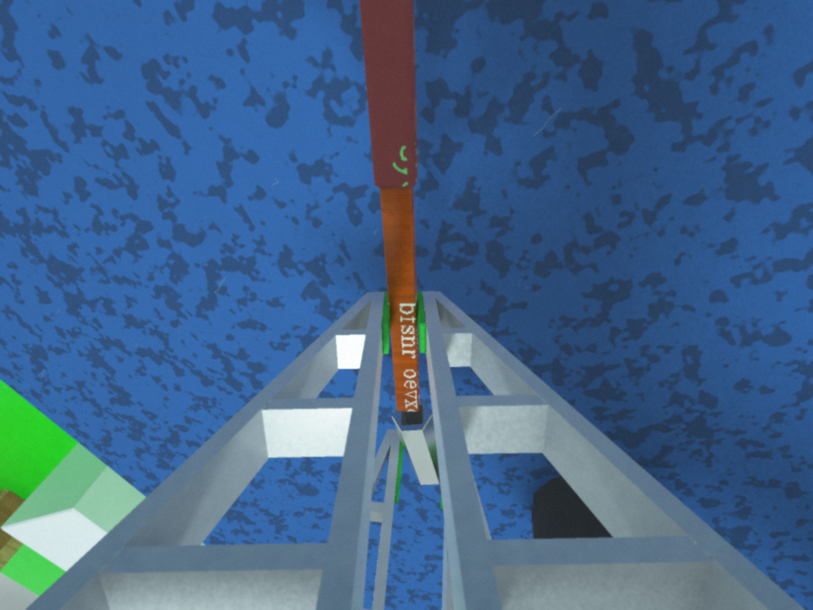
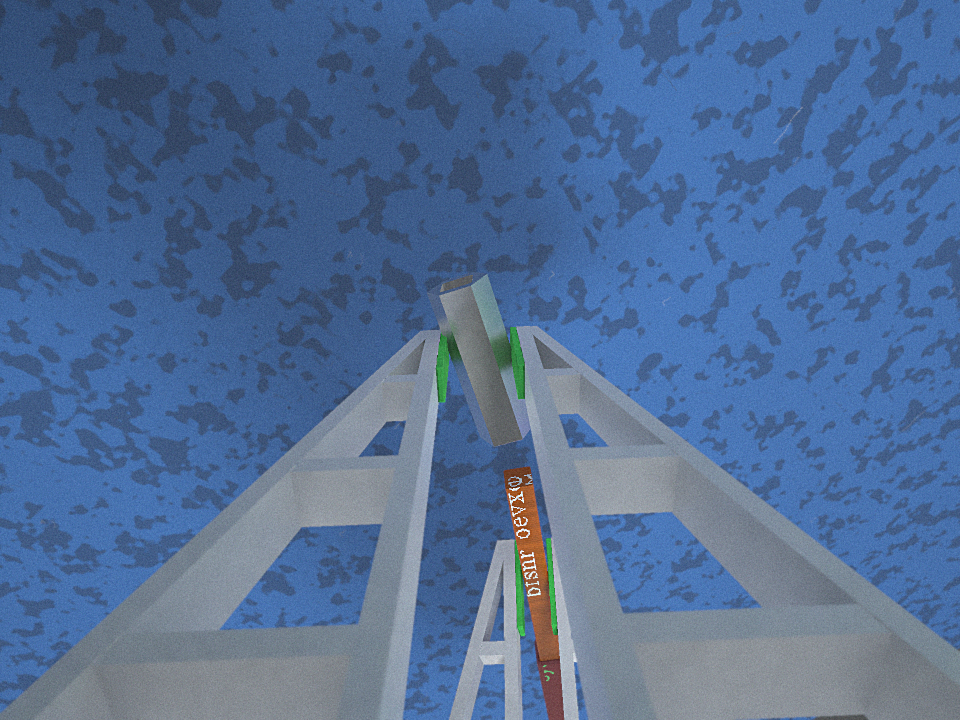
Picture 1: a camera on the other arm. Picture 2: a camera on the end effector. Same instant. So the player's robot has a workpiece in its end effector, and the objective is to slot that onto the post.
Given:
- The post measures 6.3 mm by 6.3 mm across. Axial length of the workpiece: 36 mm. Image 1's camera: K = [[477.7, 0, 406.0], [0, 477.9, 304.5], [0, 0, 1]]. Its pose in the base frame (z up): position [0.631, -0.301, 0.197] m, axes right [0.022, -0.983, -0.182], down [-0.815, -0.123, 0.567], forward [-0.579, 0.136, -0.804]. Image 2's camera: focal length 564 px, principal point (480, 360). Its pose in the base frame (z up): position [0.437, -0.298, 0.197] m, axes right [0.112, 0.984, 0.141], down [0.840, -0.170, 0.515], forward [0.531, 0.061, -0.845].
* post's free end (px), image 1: (408, 402)
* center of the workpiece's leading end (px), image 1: (412, 414)
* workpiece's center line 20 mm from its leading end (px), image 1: (422, 447)
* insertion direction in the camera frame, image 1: [-0.04, -0.80, -0.60]
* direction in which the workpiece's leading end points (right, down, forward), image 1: [-0.19, -0.70, -0.69]
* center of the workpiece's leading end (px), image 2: (508, 431)
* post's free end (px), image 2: (518, 477)
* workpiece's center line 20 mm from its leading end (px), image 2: (480, 352)
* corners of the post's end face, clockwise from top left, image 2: (503, 470), (530, 466), (533, 485), (505, 489)
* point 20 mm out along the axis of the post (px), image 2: (505, 406)
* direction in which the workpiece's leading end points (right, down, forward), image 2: [0.31, 0.88, 0.36]
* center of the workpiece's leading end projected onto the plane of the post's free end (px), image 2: (514, 465)
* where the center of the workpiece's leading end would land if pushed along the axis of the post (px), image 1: (411, 391)
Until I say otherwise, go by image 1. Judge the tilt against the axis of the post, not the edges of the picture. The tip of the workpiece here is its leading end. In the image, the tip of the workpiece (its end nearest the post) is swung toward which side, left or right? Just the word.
left
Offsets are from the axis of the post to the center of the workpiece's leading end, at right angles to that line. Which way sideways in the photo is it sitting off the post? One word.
right
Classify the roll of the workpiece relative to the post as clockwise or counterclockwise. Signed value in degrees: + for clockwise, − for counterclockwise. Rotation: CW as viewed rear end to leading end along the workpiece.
1.4
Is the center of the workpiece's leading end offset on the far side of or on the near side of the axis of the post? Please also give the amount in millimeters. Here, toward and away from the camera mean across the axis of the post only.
4.1 mm to the far side
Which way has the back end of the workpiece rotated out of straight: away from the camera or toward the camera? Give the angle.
Away from the camera, 7.4°
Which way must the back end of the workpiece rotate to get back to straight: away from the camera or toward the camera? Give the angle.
Toward the camera, 7.4°
